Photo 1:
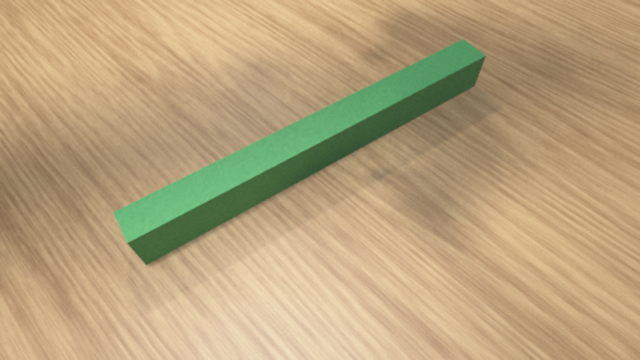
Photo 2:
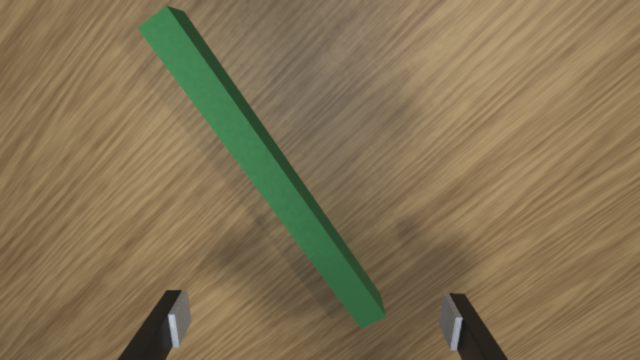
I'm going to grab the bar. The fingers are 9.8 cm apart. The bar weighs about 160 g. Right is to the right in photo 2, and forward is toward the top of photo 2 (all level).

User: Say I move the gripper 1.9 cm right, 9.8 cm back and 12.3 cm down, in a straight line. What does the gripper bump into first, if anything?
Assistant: Nothing

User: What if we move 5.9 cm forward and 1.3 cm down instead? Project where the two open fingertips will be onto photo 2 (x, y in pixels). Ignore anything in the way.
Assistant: [183, 150] and [446, 154]

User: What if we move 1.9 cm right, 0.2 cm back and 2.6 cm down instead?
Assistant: [250, 271] and [463, 274]

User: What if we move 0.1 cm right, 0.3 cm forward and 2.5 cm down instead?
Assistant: [209, 262] and [425, 265]

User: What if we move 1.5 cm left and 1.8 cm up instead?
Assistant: [130, 339] and [414, 342]

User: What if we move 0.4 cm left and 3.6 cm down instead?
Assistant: [207, 256] and [409, 259]

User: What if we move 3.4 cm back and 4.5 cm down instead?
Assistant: [225, 303] and [407, 305]

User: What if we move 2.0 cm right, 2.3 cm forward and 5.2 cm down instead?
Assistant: [259, 201] and [452, 203]

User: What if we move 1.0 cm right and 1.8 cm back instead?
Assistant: [220, 342] and [460, 345]
